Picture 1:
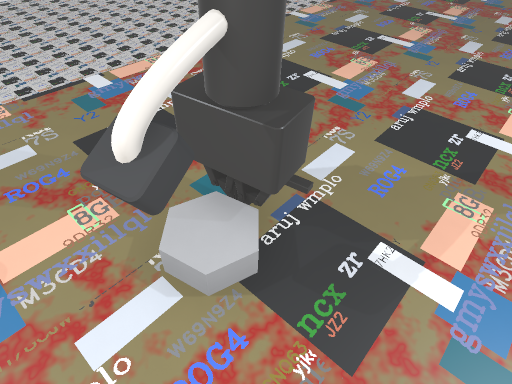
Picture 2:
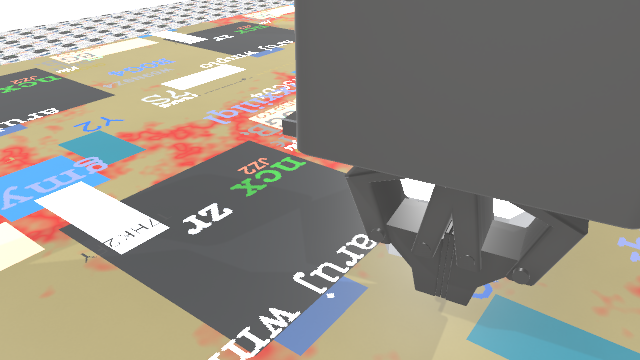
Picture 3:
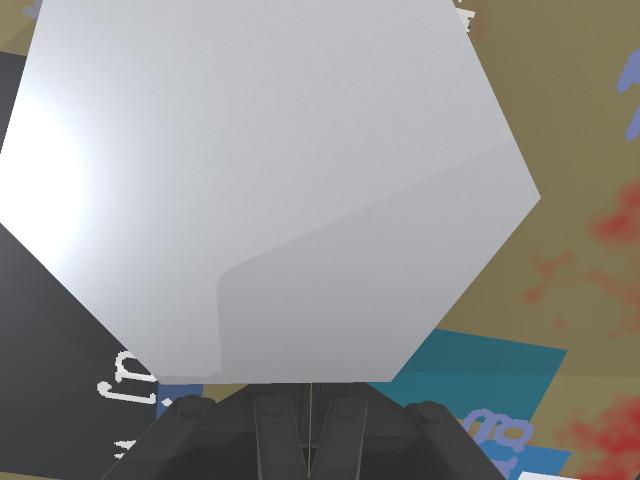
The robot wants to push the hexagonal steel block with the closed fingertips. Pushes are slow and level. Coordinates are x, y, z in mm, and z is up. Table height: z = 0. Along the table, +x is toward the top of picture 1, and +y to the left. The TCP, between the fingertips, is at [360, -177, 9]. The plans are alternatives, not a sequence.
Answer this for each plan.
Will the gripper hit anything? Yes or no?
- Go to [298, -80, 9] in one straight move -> Yes
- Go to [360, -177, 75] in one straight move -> No
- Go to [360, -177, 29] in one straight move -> No
